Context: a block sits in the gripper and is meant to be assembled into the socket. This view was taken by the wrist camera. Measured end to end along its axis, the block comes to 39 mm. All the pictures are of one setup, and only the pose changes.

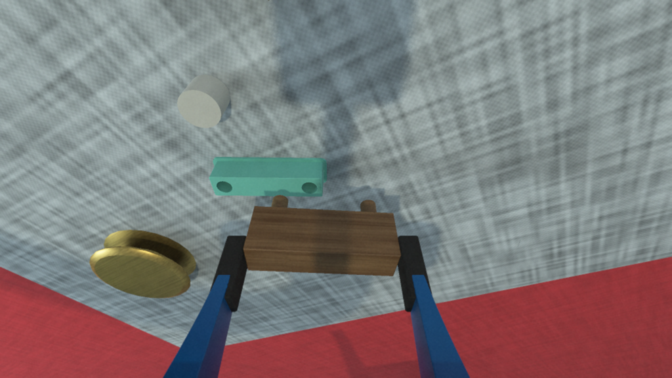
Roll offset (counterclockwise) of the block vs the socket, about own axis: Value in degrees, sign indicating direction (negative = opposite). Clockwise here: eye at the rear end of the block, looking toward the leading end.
-4
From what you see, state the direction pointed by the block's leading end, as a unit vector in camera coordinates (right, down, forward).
[0.00, -0.68, 0.73]

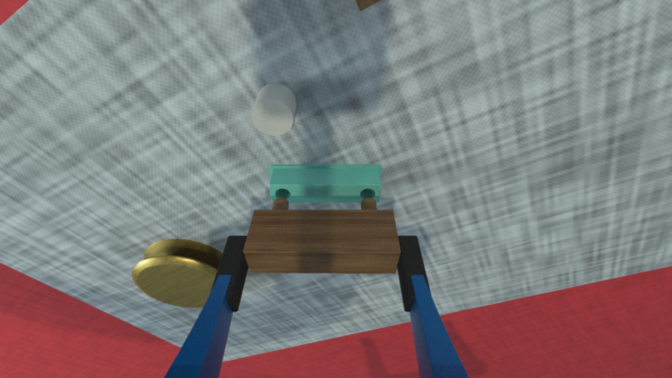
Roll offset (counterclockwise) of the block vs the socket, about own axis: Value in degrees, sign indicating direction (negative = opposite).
0
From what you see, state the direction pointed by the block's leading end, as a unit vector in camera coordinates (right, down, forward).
[0.00, -0.68, 0.74]

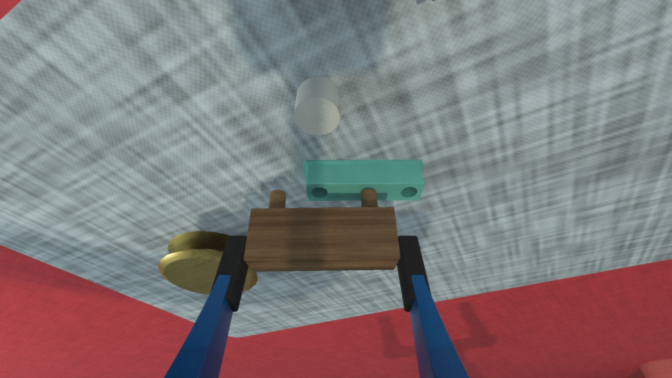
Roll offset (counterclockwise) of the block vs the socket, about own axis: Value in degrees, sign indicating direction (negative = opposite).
0
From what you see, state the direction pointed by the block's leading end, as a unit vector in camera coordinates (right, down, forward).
[-0.01, -0.85, 0.52]

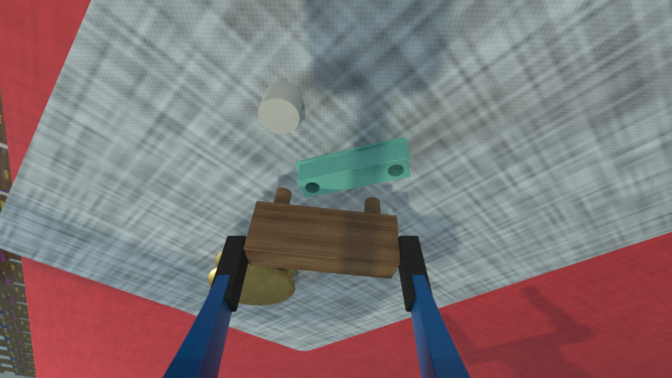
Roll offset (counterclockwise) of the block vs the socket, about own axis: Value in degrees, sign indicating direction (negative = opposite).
-22
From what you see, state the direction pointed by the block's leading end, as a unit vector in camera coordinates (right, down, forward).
[0.07, -0.79, 0.61]

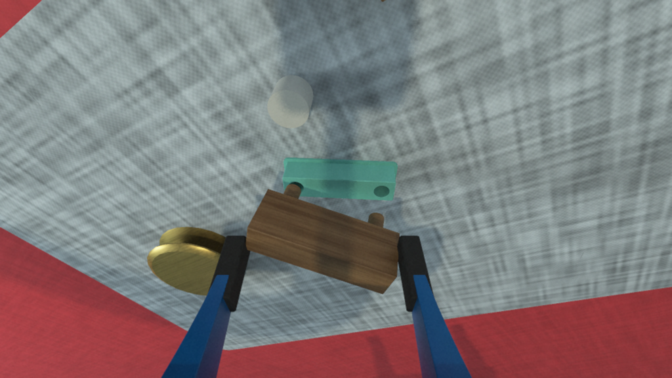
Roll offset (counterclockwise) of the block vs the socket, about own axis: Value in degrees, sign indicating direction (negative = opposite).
-15
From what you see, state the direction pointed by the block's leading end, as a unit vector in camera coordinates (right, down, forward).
[0.20, -0.66, 0.72]

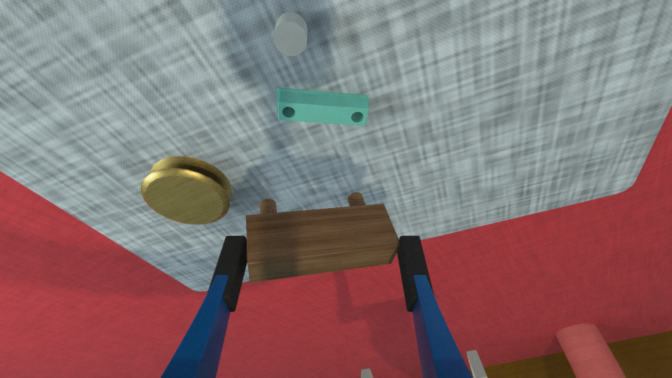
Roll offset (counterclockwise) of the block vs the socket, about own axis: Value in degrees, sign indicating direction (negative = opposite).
-1
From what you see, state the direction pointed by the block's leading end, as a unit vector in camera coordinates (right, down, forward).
[-0.22, -0.72, 0.66]

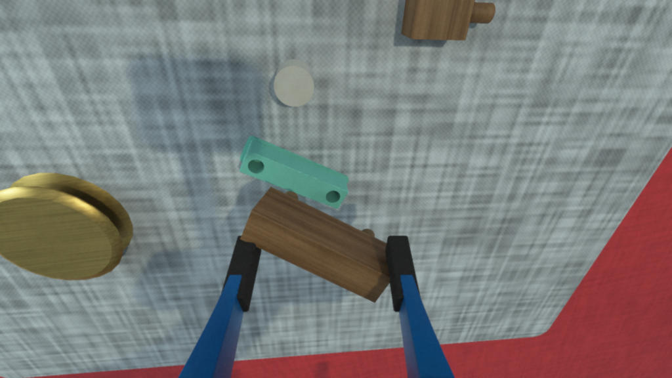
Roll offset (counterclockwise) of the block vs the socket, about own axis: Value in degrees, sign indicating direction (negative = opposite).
+3
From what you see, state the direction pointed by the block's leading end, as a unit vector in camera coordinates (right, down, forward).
[0.14, -0.41, 0.90]

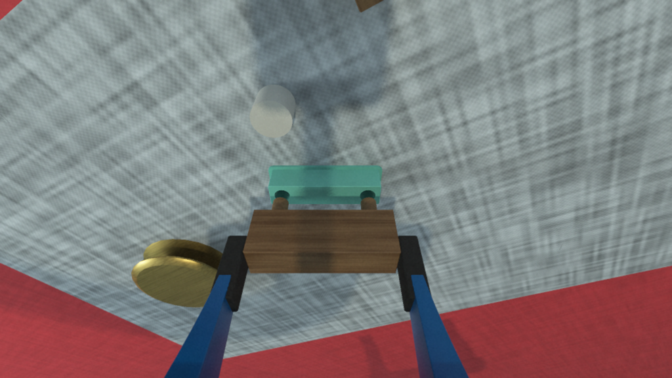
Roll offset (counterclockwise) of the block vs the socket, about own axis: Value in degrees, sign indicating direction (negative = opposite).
0
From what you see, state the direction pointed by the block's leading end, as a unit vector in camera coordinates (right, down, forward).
[0.00, -0.68, 0.73]
